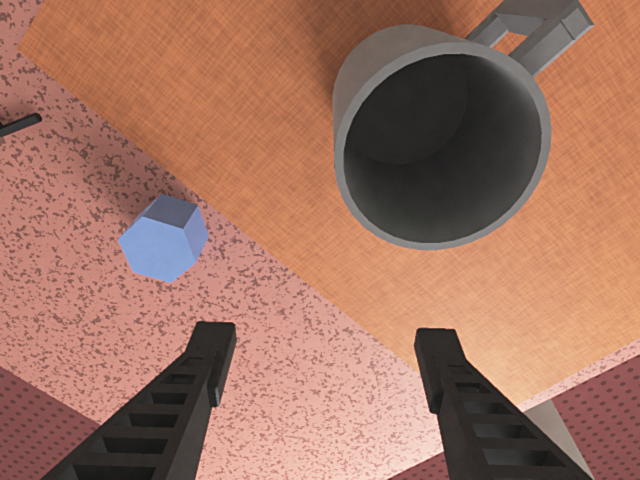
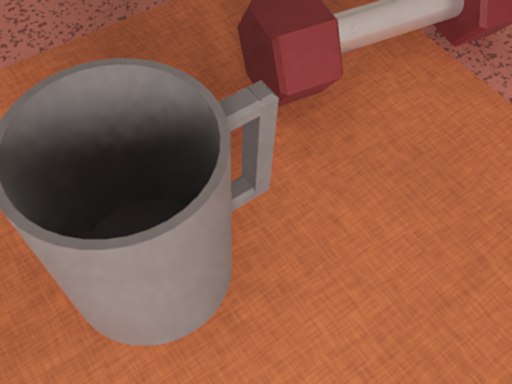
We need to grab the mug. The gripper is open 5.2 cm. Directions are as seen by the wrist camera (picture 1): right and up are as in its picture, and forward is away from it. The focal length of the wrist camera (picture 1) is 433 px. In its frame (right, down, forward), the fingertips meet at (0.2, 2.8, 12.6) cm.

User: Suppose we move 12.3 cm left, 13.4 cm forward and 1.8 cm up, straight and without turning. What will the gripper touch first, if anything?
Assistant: Nothing

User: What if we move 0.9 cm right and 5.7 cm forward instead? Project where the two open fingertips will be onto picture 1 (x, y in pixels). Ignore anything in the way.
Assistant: (284, 303) and (406, 306)

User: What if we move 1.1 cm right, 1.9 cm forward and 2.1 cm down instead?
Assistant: (279, 383) and (434, 388)

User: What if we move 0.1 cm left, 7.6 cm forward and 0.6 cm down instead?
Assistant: (266, 310) and (377, 313)

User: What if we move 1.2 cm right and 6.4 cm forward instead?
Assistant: (291, 301) and (409, 305)
